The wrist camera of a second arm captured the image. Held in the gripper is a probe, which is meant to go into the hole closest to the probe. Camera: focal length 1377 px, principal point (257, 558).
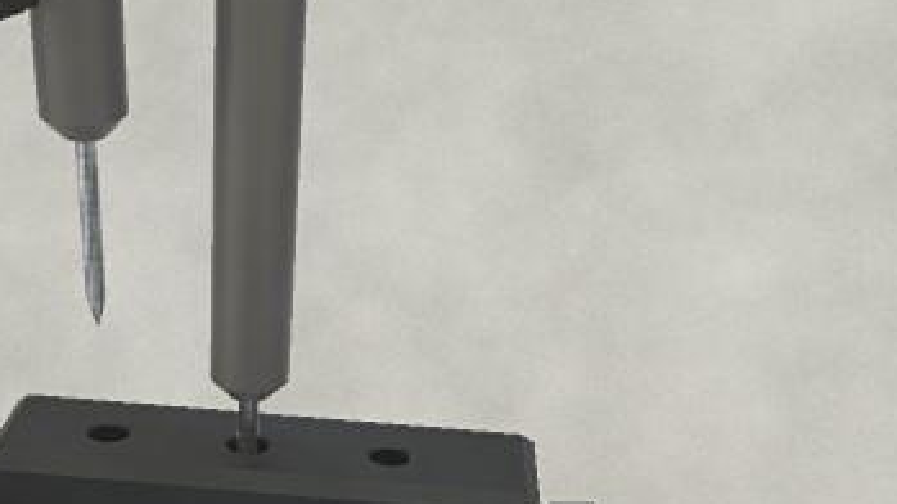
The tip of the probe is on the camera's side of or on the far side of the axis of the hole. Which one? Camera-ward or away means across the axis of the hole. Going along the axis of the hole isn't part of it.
Camera's side
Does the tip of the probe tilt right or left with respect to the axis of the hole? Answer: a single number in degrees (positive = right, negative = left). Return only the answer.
2
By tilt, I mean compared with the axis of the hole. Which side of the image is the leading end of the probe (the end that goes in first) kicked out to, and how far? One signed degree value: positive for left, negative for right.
-2°
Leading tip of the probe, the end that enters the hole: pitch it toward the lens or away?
Toward the lens
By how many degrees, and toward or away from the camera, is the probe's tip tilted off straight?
2 degrees, away from the camera.
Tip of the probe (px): (98, 325)
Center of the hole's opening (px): (108, 432)
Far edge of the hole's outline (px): (108, 423)
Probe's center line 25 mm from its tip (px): (77, 30)
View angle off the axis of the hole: 63 degrees
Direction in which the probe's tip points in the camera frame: [0.00, 0.83, 0.56]
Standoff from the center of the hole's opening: 12.0 mm
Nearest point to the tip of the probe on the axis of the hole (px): (104, 312)
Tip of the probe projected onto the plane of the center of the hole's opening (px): (102, 446)
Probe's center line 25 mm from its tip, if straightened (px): (88, 28)
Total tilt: 3 degrees
